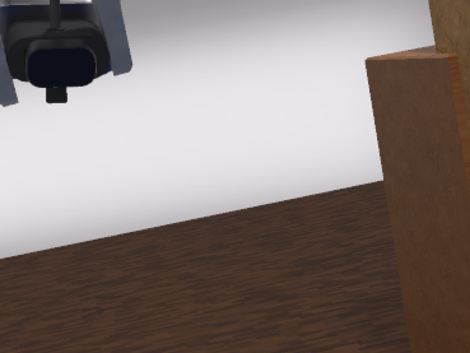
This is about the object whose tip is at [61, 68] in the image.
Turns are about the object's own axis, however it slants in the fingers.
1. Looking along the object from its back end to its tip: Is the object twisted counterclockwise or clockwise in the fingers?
Counterclockwise
